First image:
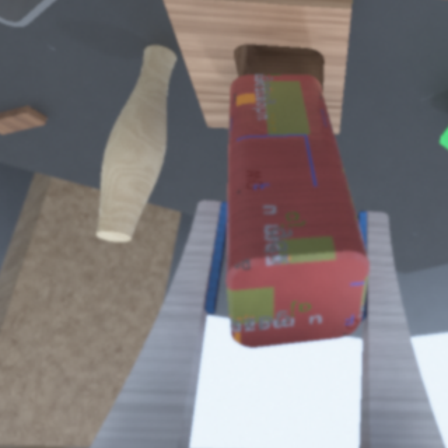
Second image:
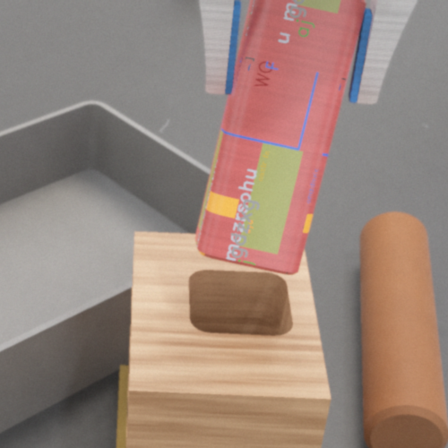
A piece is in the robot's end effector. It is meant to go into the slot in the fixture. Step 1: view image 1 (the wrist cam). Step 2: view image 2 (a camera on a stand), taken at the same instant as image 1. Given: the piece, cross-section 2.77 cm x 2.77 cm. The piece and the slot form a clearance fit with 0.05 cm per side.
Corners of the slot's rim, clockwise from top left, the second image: (188, 268), (285, 272), (295, 336), (190, 332)
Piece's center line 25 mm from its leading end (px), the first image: (281, 160)

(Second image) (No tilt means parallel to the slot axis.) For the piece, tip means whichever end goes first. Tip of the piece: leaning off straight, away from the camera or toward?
Toward

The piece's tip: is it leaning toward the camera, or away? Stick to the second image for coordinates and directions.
toward
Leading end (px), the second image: (244, 257)
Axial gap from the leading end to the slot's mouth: 15.3 mm

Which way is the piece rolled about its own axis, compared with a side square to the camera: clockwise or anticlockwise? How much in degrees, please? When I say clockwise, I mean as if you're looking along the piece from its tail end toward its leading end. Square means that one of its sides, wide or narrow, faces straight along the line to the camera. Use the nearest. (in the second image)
7.0 deg anticlockwise
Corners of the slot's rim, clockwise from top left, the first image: (230, 42), (325, 48), (323, 100), (242, 95)
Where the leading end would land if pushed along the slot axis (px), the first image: (280, 73)
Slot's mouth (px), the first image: (280, 73)
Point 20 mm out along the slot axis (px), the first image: (274, 125)
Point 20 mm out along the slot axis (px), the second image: (246, 244)
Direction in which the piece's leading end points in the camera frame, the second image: [-0.21, 0.96, 0.20]
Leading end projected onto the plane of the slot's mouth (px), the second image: (239, 300)
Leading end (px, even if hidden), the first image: (275, 112)
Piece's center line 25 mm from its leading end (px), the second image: (265, 169)
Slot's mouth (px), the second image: (239, 301)

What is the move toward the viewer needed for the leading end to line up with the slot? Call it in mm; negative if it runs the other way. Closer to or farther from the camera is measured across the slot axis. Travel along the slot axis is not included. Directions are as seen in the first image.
-0.3
